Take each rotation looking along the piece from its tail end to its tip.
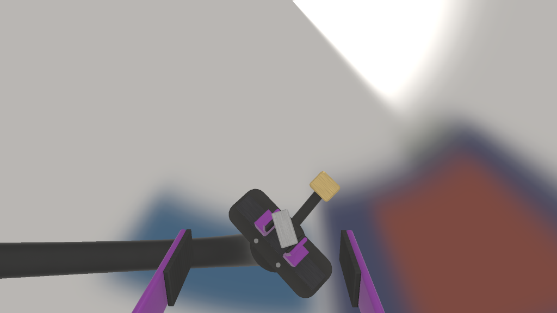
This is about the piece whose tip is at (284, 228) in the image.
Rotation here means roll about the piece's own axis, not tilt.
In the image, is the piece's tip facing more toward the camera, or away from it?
toward
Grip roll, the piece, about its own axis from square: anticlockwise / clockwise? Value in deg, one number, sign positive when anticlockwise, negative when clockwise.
27
